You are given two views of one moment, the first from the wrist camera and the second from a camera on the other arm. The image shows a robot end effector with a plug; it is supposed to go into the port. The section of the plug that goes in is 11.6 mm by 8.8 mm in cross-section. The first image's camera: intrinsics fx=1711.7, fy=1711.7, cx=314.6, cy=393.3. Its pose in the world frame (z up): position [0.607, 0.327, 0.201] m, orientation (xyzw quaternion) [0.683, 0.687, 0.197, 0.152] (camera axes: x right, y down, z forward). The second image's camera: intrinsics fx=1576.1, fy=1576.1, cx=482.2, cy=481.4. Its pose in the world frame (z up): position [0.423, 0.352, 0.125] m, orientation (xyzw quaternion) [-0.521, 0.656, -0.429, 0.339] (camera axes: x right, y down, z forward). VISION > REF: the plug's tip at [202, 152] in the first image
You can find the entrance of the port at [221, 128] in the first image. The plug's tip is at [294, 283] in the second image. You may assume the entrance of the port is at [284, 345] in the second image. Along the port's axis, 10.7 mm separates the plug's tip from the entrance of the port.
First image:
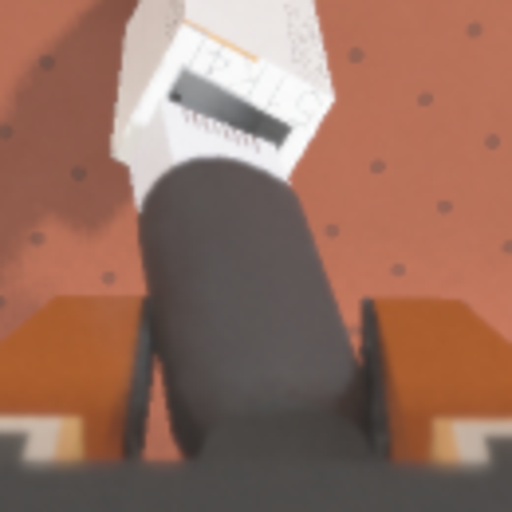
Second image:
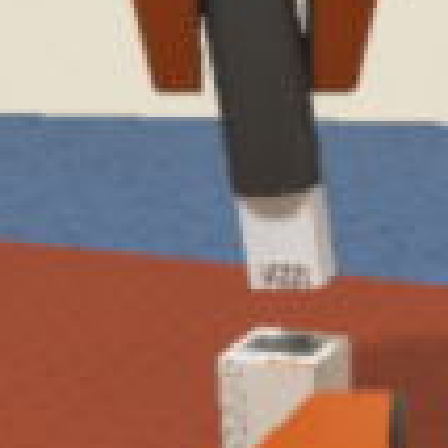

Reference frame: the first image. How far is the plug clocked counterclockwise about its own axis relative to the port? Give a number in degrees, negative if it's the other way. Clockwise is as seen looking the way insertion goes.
3

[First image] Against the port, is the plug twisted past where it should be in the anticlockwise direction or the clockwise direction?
anticlockwise

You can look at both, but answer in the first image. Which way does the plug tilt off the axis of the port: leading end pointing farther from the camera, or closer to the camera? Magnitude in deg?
3° closer

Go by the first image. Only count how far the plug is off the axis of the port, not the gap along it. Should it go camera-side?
No.

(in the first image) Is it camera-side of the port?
Yes.
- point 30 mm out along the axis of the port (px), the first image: [226, 255]
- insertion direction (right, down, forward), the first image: [-0.06, -0.48, 0.88]
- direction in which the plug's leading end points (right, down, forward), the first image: [-0.16, -0.52, 0.84]
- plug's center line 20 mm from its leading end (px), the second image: [273, 155]
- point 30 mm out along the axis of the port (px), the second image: [274, 158]
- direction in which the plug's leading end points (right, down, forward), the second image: [0.11, 0.92, 0.37]
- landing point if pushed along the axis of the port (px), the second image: [297, 347]
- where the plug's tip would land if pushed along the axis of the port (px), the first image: [201, 112]
